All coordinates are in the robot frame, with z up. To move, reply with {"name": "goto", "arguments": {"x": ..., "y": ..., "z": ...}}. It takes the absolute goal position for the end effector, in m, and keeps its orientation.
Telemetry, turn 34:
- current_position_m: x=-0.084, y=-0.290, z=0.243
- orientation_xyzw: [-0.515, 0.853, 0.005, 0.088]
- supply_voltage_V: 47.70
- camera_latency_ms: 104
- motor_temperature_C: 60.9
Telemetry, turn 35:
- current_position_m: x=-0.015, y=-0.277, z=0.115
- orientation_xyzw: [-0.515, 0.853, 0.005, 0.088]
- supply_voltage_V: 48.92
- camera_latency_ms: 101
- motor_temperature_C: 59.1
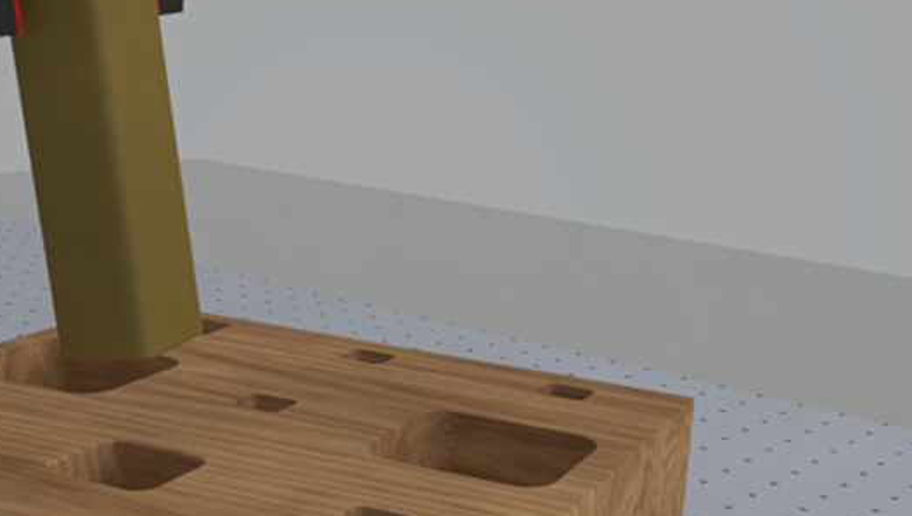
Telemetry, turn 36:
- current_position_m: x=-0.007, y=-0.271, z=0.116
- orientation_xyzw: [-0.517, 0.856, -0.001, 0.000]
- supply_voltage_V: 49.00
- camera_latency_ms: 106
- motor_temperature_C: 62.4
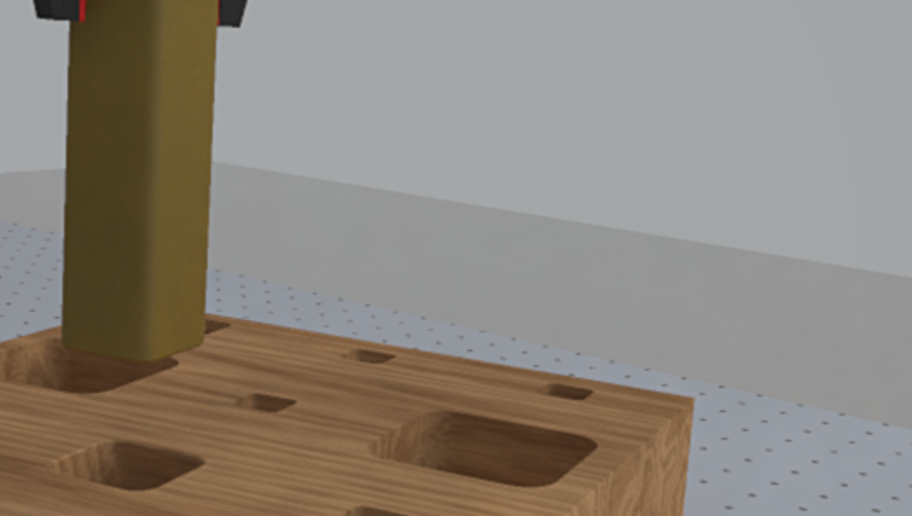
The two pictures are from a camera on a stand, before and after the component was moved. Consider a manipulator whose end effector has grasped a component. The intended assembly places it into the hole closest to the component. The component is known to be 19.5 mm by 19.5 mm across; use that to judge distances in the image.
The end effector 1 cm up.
{"name": "goto", "arguments": {"x": -0.007, "y": -0.271, "z": 0.126}}

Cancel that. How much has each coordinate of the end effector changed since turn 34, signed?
x=0.077, y=0.019, z=-0.127

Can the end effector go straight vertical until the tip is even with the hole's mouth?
{"name": "goto", "arguments": {"x": -0.007, "y": -0.271, "z": 0.094}}
